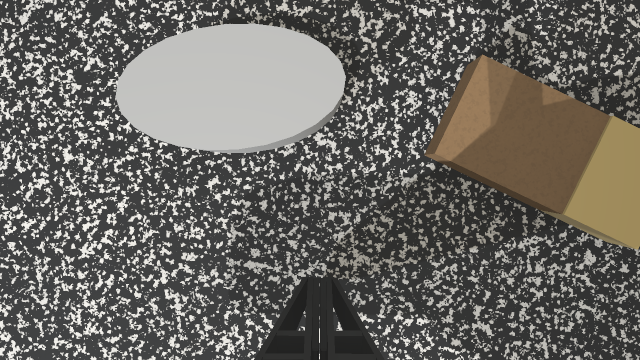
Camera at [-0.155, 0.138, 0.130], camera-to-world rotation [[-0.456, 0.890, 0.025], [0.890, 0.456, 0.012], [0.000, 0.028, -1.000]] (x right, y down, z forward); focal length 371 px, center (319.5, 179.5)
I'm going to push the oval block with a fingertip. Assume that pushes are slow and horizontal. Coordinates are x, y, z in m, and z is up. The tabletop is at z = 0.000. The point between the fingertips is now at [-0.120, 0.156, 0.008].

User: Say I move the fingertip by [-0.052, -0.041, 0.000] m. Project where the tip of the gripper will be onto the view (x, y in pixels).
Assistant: [281, 92]

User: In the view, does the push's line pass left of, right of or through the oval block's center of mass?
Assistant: Right of it

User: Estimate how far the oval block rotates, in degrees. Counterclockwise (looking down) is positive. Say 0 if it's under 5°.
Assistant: 27
